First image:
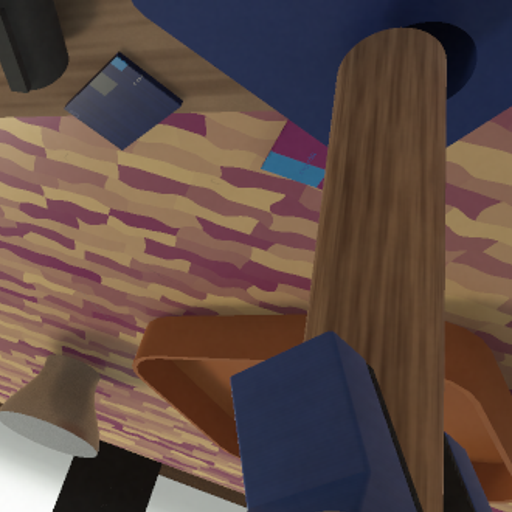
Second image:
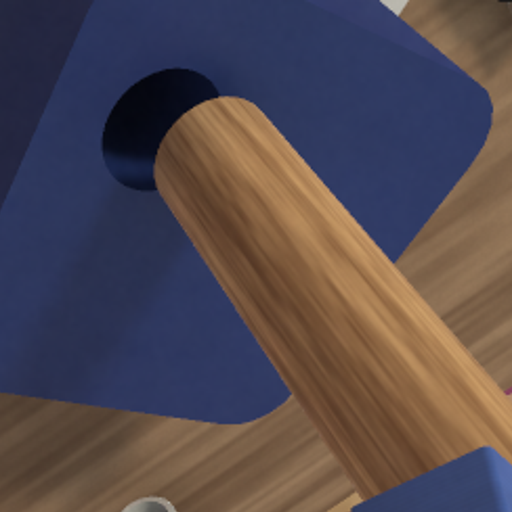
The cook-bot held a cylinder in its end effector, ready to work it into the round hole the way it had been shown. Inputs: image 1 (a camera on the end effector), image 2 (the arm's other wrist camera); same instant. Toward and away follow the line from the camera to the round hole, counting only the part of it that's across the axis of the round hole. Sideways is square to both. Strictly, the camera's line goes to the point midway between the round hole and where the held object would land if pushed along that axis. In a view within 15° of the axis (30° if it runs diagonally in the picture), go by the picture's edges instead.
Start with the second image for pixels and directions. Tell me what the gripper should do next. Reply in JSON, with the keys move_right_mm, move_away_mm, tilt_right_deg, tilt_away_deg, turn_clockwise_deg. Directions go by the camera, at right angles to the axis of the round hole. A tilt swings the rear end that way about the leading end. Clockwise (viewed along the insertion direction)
{"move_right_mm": -3.0, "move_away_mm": -4.1, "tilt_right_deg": 0, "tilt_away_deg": 0, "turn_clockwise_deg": 0}
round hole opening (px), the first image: [417, 69]
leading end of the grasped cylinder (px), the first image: [389, 73]
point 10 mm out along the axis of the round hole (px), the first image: [415, 108]
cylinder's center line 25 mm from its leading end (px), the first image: [382, 182]
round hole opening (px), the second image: [163, 132]
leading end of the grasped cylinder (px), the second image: [211, 156]
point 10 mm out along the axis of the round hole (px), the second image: [192, 174]
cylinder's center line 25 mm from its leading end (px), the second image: [300, 274]
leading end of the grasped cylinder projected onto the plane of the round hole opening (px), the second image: [197, 137]
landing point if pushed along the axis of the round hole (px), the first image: [391, 55]
